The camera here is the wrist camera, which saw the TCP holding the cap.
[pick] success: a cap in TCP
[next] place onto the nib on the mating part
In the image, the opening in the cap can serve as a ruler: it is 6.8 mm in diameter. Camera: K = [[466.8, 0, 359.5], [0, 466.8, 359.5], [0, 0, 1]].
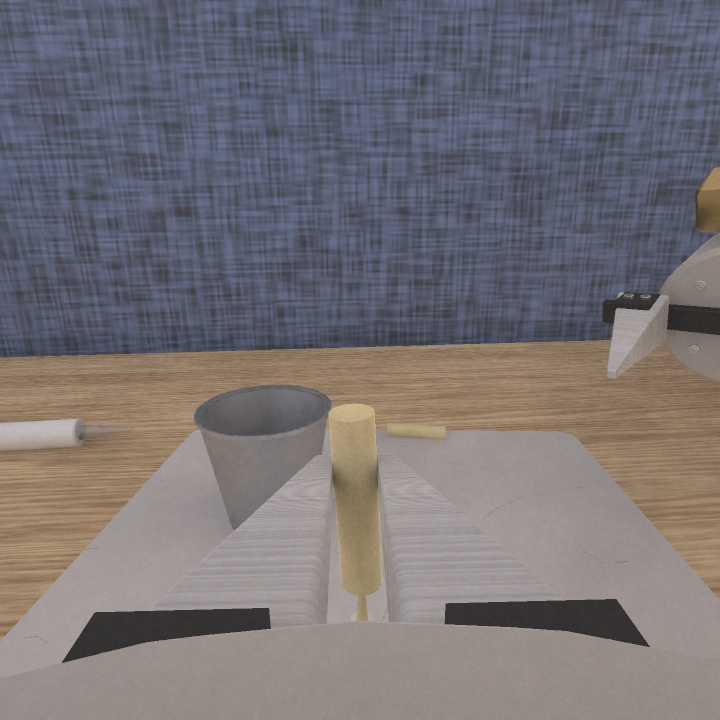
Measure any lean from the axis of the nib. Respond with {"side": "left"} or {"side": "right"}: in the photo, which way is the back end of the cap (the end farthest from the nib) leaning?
{"side": "left"}
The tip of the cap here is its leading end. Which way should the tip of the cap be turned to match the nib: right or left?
Left
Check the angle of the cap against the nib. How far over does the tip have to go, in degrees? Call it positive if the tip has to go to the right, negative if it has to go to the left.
-2°
